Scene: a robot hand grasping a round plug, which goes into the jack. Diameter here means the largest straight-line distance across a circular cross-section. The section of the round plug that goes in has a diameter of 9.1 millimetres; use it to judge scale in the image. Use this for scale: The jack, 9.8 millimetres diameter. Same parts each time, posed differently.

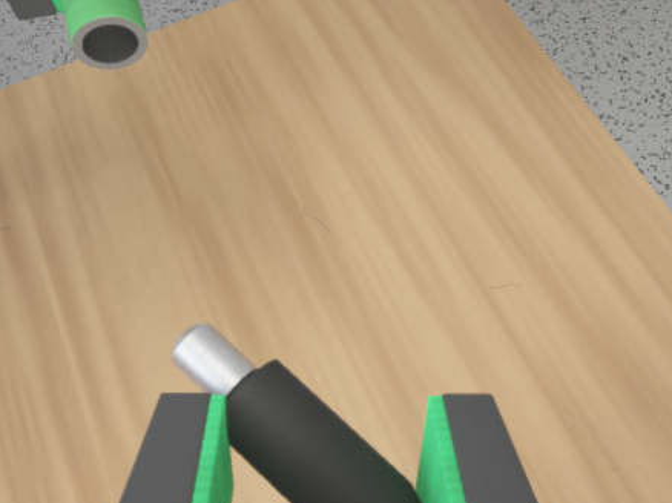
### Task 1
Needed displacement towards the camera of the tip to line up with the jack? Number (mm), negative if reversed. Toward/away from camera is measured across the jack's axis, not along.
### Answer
5.8
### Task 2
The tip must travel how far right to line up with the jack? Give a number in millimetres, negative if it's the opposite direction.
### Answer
-0.9
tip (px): (186, 338)
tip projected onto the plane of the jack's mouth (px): (121, 65)
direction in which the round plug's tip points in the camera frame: [-0.73, -0.66, 0.16]

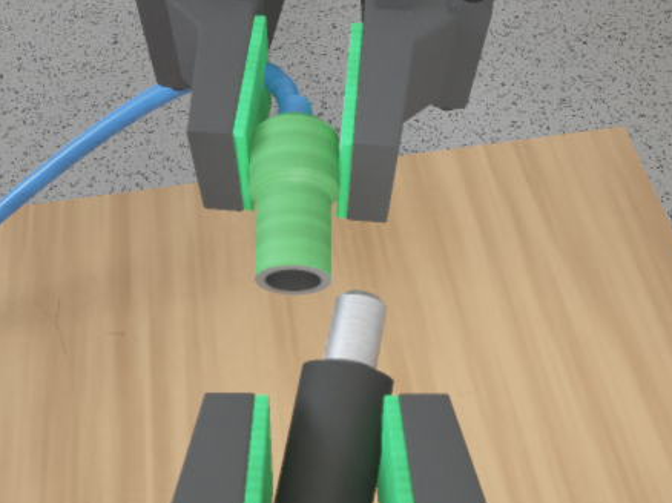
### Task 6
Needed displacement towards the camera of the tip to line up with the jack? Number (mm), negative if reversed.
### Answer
1.5
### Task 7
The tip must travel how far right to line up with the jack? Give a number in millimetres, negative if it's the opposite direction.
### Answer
-11.9
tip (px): (362, 297)
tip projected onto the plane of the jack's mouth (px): (362, 283)
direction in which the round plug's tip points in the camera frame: [0.19, -0.94, 0.27]

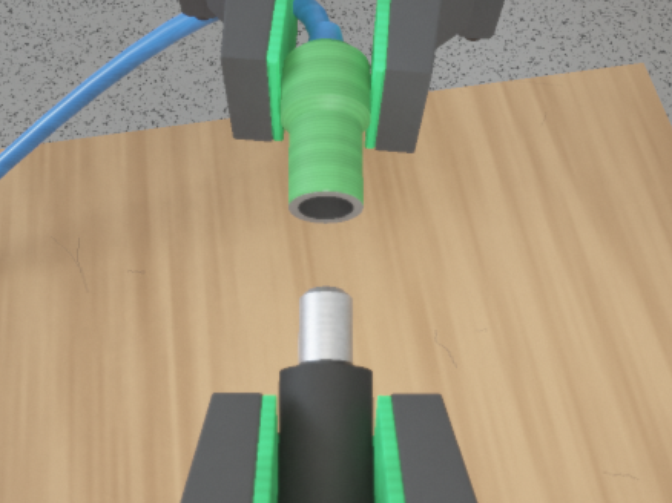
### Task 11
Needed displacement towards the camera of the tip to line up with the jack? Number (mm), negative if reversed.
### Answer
0.0
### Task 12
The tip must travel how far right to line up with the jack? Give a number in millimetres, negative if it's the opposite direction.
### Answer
0.0
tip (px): (325, 292)
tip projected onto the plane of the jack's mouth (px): (325, 208)
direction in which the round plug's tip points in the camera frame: [0.00, -0.98, 0.22]
